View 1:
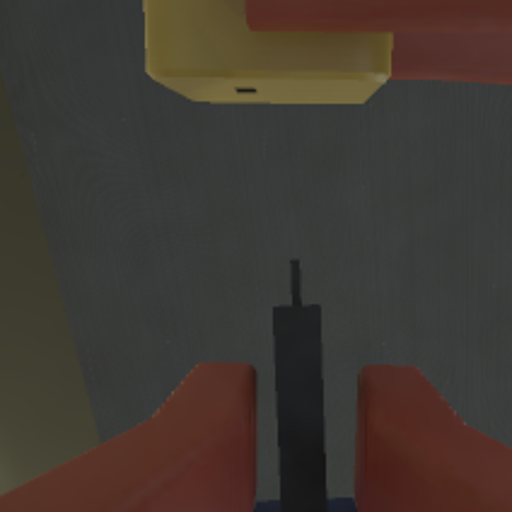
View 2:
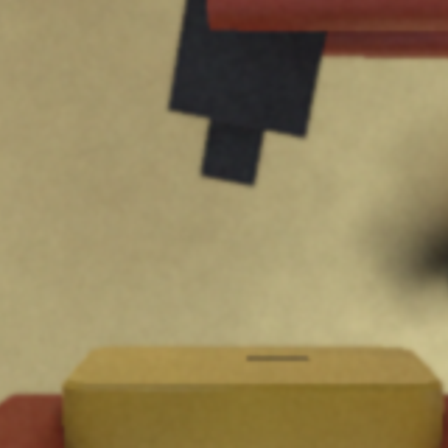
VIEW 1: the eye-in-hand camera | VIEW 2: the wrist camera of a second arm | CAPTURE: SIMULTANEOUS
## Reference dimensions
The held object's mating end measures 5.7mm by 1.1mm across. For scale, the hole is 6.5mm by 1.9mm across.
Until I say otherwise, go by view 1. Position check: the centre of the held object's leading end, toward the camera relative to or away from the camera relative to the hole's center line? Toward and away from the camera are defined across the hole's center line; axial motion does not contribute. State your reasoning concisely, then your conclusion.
View 1: tip at (295, 261), hole at (246, 90)
View 2: tip at (227, 181), hole at (277, 358)
Let g be the gap along the axis, d the offset away from view 1's camera, and s the offset to the right in view 1
s ≈ 5.8 mm
In view 1 it looks 19.3 mm out along the axis: 1.0 g + 0.07 d = 19.3
In view 2 it looks -5.2 mm across the axis (right is positive): -1.0 d - 0.01 s = -5.2
Solving: g = 18.9 mm, d = 5.1 mm
=> away
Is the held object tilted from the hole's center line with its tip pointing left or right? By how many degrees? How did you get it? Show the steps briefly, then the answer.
Tip at (295, 261)
20 mm back along its center line: (301, 424)
If it were straight, that would be at (293, 418)
The difference has a component of 7.5 px right
At about 7.9 px/mm, that's 7.5 / 7.9 = 0.9 mm
Its back end leans asin(0.9 / 20) = 3° that way, so its tip points left
=> left, 3°
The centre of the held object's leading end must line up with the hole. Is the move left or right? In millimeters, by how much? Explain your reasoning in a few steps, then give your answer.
Tip at (295, 261), hole at (246, 90)
Gap along the axis ≈ 19.0 mm
Pushed straight in, it lands at (297, 95)
Its miss has a component of 51.4 px right
Scale that way ≈ 8.88 px/mm
Offset = 51.4 / 8.88 = 5.8 mm
=> left, 5.8 mm
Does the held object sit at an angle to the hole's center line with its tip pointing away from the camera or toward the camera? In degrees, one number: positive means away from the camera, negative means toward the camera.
11
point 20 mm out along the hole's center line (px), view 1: (246, 274)
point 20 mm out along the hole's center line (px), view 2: (279, 171)
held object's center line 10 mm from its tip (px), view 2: (245, 78)
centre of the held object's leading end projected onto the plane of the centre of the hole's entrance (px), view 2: (228, 367)
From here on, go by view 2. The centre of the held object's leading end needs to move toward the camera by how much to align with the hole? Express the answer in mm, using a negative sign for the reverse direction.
-5.6
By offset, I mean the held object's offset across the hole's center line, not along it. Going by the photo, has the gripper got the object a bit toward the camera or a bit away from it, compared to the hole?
A bit toward the camera, 5.6 mm.
